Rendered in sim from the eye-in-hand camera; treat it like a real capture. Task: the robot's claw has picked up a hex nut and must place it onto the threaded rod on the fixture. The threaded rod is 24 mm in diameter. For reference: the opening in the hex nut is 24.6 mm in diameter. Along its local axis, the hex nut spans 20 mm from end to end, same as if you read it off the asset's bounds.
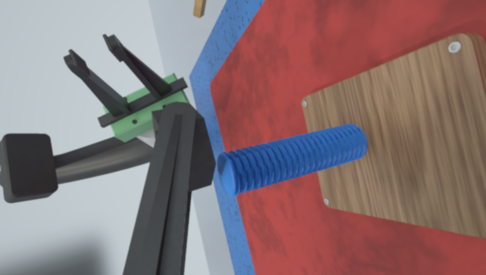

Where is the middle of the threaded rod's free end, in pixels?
(224, 175)

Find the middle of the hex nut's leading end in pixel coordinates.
(201, 144)

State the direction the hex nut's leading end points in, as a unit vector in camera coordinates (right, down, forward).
[0.90, -0.23, 0.38]

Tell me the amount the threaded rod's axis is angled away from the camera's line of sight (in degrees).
73 degrees

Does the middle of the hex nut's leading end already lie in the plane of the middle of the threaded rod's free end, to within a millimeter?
no

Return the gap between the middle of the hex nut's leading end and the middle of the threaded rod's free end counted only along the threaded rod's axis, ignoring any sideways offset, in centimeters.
0.70 cm

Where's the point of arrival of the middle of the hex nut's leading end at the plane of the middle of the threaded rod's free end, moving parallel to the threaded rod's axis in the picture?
(213, 141)

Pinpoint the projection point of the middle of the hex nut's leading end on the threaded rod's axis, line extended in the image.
(211, 178)

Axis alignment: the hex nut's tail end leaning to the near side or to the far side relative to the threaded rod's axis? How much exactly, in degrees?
far side, 1 degree

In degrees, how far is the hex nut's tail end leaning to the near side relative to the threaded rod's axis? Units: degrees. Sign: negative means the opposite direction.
-1

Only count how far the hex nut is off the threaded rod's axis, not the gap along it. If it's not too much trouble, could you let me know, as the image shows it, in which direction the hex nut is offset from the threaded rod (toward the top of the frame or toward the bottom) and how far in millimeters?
Toward the top of the frame, 18.5 mm

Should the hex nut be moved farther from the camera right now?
No

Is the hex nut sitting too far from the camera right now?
Yes

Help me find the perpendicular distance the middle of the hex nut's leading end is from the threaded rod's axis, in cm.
1.93 cm
